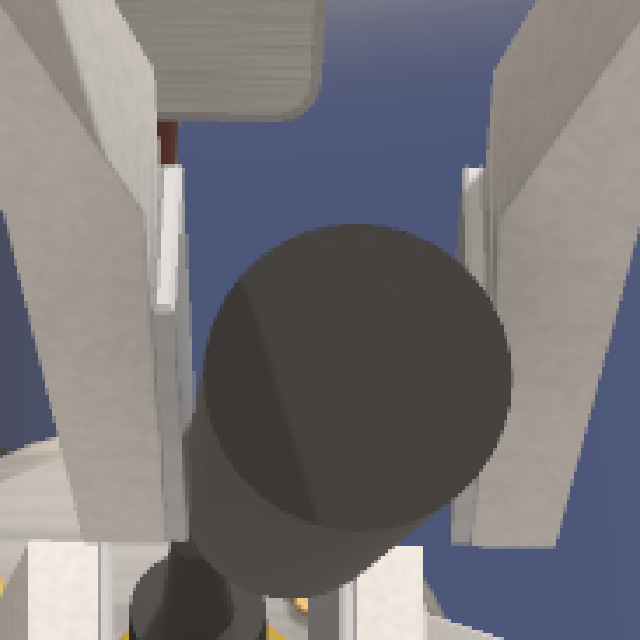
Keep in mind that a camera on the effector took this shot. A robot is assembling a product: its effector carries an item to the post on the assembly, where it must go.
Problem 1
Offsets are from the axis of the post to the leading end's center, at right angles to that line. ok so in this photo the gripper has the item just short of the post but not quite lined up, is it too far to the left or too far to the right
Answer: too far to the right
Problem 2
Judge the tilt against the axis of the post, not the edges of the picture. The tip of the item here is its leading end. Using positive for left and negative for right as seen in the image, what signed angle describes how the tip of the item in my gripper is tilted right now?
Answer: 3°
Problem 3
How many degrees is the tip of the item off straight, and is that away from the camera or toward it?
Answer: 26°, away from the camera
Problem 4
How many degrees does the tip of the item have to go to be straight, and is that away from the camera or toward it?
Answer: 26°, toward the camera
